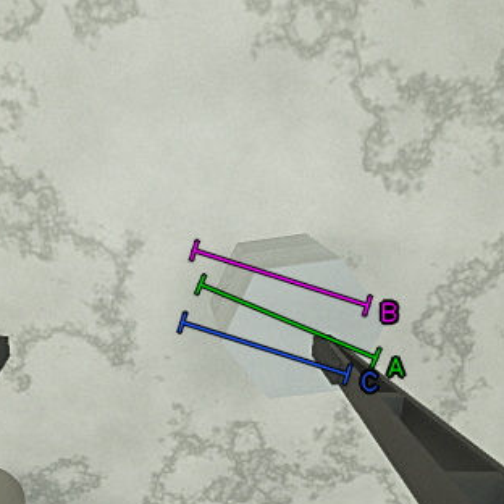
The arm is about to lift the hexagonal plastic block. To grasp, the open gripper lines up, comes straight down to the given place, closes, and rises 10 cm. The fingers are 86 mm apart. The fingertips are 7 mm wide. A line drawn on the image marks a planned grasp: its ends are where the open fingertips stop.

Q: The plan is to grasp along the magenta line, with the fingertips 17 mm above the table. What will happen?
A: It's held firmly, and lifts cleanly.
